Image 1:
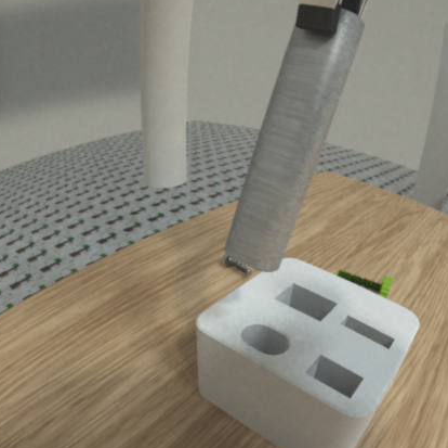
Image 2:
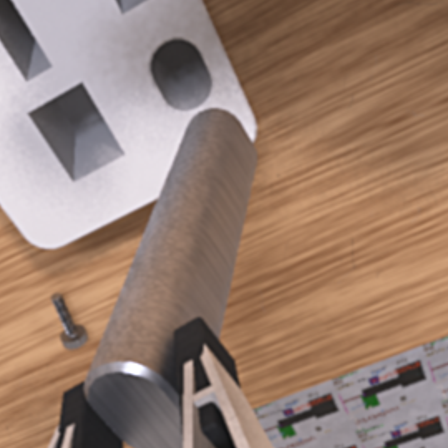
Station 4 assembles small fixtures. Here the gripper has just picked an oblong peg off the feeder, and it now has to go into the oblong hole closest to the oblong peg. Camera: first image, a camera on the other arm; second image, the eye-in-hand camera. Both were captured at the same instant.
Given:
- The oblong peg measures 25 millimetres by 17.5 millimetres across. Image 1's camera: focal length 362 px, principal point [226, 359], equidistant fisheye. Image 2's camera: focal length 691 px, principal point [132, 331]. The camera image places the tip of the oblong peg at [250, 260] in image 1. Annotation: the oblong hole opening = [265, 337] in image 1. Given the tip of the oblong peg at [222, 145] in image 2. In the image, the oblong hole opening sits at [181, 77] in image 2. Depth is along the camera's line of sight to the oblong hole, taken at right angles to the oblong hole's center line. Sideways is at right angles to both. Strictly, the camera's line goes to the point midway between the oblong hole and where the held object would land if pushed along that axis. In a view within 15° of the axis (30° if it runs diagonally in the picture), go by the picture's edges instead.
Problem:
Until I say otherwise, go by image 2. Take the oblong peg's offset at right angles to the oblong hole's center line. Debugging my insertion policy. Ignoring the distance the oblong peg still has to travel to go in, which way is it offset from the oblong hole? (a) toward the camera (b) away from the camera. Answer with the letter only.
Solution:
b
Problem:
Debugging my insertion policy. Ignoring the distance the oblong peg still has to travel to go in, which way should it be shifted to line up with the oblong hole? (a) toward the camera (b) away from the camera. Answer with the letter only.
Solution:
a
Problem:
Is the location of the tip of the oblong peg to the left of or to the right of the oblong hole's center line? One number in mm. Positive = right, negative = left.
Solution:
+5.7
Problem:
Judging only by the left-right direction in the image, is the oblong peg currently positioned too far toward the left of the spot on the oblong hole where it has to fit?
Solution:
No
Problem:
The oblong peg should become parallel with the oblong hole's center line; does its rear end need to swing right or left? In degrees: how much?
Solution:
right, 16°
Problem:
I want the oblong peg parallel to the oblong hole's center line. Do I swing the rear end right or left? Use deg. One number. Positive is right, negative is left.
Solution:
+16
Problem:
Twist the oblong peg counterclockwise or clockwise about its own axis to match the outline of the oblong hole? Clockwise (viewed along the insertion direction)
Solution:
clockwise
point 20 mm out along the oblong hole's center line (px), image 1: [269, 304]
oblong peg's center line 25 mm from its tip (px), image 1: [269, 205]
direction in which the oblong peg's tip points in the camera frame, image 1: [-0.26, 0.77, 0.58]
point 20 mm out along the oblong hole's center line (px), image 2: [188, 99]
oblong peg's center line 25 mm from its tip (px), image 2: [209, 187]
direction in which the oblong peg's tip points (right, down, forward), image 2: [0.23, -0.65, 0.73]
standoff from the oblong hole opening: 41.1 mm
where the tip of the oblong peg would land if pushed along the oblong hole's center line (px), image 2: [204, 94]
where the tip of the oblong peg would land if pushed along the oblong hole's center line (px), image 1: [245, 333]
